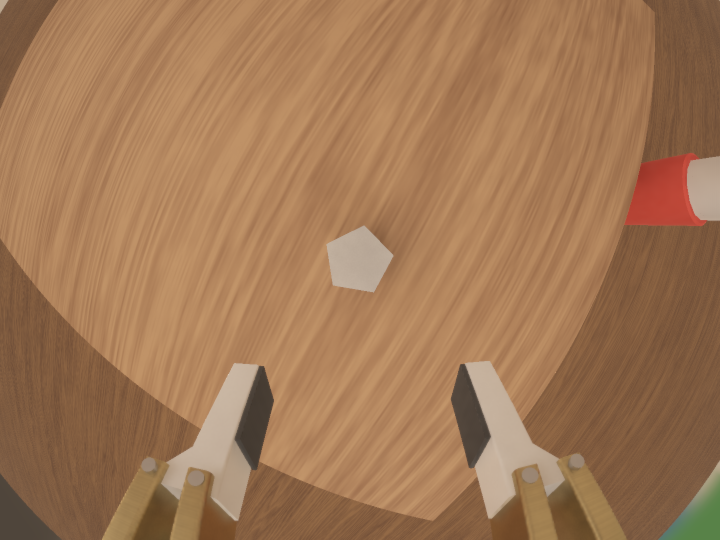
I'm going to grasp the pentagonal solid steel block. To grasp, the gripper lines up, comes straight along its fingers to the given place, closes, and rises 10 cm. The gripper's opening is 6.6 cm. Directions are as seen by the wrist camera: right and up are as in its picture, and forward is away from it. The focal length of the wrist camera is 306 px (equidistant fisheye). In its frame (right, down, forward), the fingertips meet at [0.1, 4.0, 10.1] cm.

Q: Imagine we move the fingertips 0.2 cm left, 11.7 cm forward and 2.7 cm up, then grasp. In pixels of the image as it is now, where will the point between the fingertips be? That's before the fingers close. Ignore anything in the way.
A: [358, 288]

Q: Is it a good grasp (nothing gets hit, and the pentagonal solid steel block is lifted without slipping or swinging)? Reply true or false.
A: true
